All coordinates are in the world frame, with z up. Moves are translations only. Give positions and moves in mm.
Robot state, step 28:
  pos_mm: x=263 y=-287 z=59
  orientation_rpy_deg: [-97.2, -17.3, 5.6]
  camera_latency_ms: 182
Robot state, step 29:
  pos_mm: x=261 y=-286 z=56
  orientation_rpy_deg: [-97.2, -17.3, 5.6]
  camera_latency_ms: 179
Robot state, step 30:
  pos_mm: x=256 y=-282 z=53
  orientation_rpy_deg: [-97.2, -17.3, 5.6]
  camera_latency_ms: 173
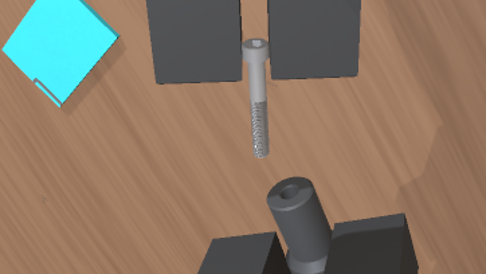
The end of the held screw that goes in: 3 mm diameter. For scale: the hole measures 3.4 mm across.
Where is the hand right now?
x=256 y=-282 z=53
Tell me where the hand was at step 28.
x=263 y=-287 z=59
